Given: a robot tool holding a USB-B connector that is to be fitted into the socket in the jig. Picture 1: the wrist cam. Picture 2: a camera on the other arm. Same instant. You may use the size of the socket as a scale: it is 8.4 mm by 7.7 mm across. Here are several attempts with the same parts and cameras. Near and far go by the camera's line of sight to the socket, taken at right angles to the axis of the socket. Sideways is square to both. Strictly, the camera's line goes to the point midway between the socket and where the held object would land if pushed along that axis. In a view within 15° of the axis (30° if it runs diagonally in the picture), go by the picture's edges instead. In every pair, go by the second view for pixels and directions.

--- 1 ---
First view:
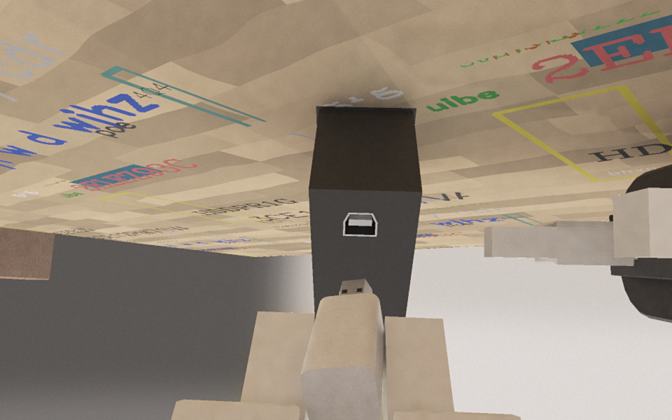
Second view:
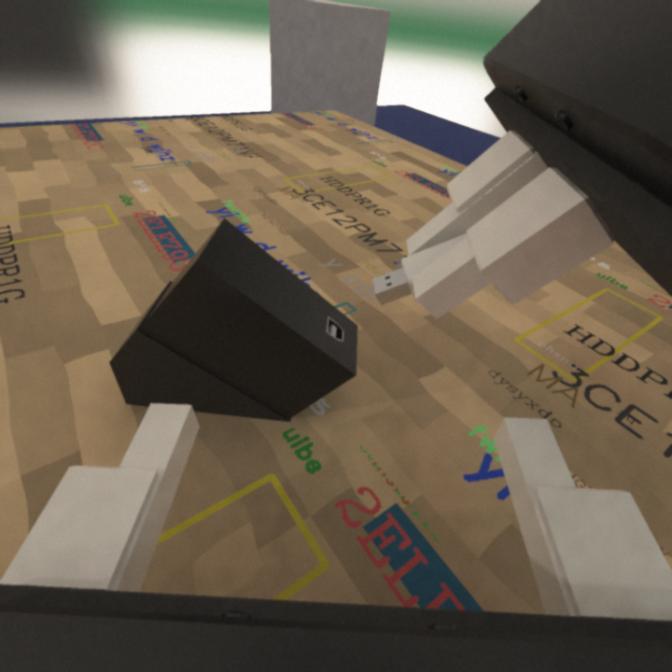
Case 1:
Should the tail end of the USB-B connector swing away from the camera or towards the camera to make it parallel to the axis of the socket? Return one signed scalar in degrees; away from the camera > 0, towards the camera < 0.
-13.7

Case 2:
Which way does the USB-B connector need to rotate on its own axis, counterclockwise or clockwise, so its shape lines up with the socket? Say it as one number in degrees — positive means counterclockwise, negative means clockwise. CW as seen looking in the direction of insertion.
-10.9

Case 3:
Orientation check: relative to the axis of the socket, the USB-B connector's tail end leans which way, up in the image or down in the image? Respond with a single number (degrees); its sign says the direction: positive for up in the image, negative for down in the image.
-17.1

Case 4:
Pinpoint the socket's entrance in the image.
[335, 330]

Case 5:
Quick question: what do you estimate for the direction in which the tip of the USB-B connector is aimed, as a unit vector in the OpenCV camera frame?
[-0.91, 0.32, 0.27]

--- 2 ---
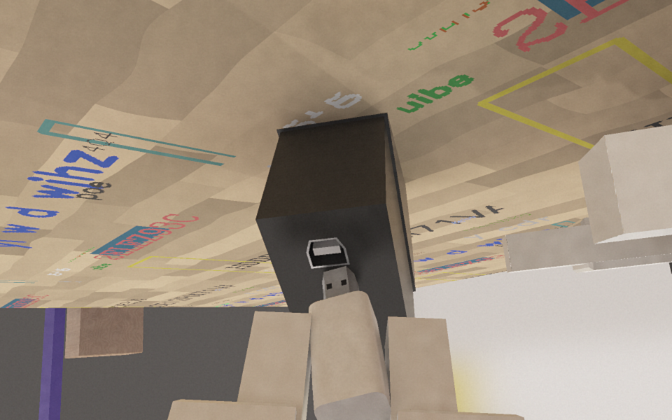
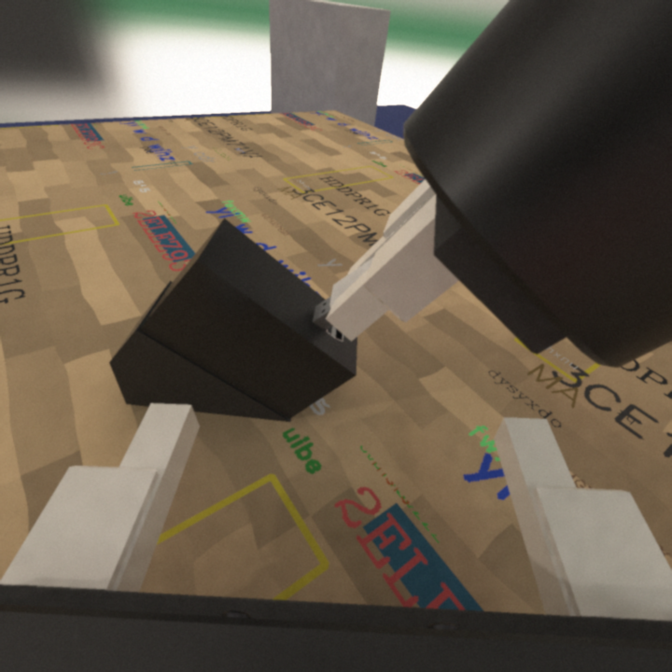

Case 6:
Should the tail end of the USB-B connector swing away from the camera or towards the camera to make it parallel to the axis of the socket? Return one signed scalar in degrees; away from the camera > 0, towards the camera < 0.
+6.7

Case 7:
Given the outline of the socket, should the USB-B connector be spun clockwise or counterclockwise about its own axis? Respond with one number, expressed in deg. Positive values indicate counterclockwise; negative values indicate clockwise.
-4.6

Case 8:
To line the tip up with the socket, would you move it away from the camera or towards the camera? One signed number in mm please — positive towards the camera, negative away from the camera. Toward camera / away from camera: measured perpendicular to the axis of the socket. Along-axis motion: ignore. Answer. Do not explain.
-4.9

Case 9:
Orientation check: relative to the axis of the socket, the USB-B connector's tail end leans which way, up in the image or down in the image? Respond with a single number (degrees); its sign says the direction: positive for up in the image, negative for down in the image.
-5.6

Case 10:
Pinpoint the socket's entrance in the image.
[335, 330]

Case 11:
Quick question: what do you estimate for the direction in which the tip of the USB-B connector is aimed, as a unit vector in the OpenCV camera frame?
[-0.70, 0.40, 0.60]

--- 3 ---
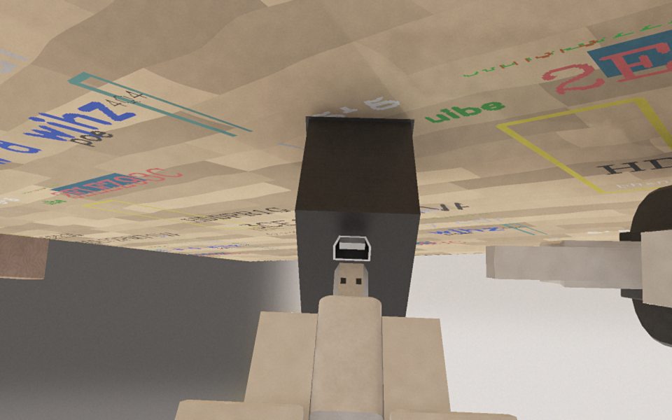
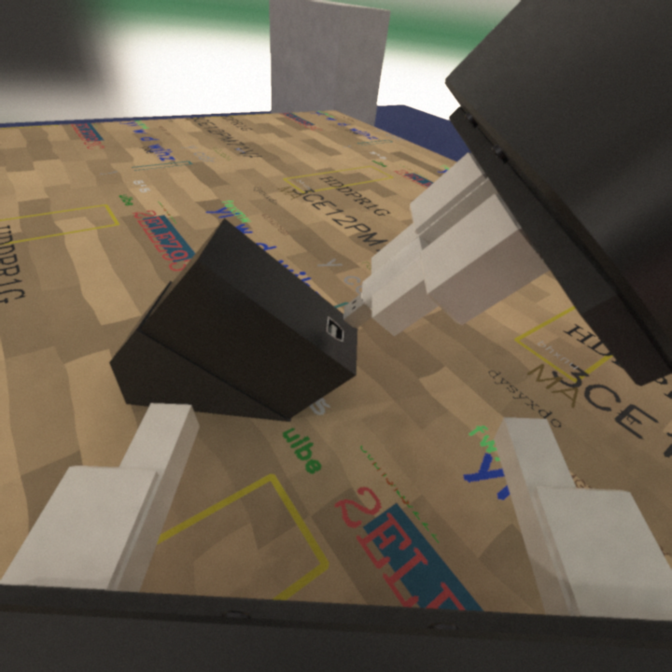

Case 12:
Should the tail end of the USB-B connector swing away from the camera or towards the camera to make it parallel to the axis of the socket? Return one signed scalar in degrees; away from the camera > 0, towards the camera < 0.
0.0

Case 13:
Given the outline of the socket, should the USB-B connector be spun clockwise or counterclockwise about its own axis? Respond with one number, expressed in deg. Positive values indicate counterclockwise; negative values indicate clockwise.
0.0

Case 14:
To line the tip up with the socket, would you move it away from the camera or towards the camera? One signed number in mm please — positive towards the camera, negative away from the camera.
0.0

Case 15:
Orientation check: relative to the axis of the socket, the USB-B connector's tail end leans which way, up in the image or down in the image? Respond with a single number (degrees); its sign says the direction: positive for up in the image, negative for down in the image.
0.0

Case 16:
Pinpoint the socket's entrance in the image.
[335, 330]

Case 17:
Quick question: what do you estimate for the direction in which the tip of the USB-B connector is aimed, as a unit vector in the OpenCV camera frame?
[-0.69, 0.52, 0.51]
